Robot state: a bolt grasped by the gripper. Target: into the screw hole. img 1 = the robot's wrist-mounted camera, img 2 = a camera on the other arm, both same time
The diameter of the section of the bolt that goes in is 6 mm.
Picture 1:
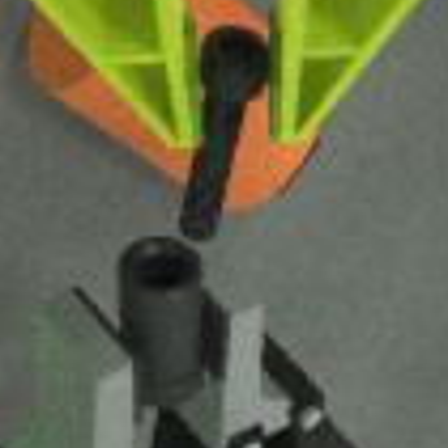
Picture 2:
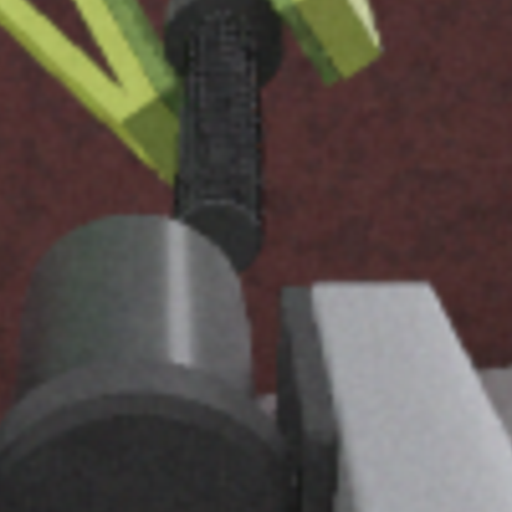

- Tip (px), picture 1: [197, 229]
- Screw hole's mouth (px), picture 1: [160, 264]
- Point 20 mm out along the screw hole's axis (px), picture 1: [162, 164]
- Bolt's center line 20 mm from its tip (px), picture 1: [219, 130]
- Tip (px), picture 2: [216, 241]
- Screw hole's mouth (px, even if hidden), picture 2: [133, 313]
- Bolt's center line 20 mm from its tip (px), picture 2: [221, 101]
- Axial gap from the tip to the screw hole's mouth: 6.5 mm
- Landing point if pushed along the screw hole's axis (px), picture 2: [221, 284]
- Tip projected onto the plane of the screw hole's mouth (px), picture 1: [195, 260]
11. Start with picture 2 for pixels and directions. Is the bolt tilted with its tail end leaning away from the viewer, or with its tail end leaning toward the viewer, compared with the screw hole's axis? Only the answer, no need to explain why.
Toward
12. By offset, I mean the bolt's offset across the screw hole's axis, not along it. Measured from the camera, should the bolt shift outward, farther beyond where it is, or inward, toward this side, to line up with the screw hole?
Outward
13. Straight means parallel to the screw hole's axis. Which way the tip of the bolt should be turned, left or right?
It should be turned to the right.
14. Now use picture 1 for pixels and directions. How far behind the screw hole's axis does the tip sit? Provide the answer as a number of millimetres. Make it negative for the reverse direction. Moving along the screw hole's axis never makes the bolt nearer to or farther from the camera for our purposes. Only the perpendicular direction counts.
1.4
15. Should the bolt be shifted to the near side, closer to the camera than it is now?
Yes
